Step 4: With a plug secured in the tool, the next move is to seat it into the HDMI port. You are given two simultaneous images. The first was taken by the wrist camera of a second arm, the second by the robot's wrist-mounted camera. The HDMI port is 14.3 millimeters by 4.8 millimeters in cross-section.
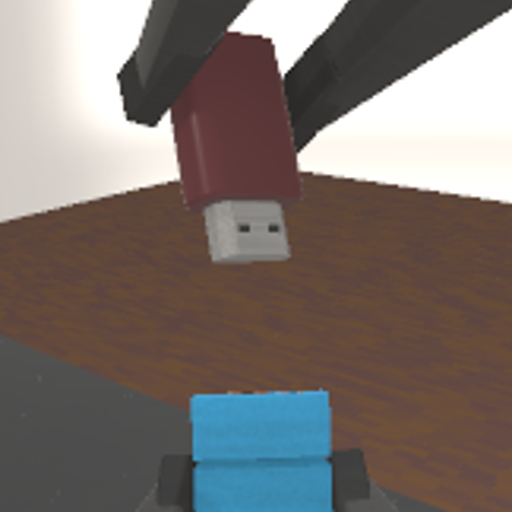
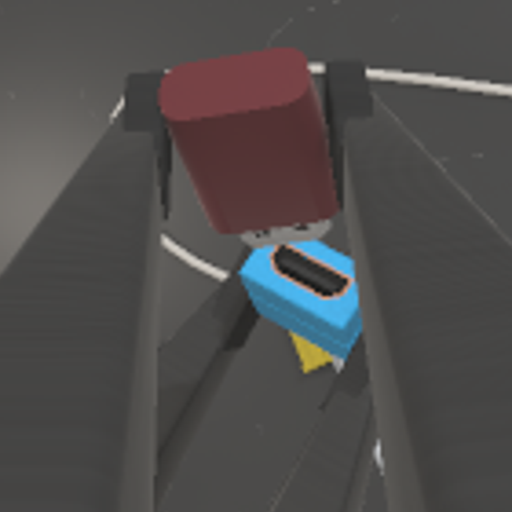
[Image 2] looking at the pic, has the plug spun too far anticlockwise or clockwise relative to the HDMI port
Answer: anticlockwise

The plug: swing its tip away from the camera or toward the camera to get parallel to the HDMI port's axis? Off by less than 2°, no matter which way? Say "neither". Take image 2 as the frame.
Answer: Away

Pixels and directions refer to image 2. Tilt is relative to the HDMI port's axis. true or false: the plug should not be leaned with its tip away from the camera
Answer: false

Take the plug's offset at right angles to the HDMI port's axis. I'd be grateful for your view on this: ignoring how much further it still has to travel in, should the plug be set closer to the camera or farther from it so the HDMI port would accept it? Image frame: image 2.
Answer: farther
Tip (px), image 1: (255, 258)
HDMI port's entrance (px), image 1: (260, 393)
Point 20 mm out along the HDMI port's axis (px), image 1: (255, 269)
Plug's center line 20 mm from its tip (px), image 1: (235, 141)
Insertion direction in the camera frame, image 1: [0.03, 1.00, -0.08]
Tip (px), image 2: (286, 233)
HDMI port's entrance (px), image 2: (308, 272)
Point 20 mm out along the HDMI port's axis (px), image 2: (293, 228)
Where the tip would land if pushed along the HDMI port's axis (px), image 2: (302, 280)
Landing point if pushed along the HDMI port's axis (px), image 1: (260, 393)

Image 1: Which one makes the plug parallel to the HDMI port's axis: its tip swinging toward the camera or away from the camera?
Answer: Away

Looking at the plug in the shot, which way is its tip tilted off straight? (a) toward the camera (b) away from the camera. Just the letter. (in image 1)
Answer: a

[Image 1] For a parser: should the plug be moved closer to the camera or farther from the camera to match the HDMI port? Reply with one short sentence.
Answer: It should be moved farther from the camera.

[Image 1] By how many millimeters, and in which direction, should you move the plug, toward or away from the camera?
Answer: 1.7 mm away from the camera
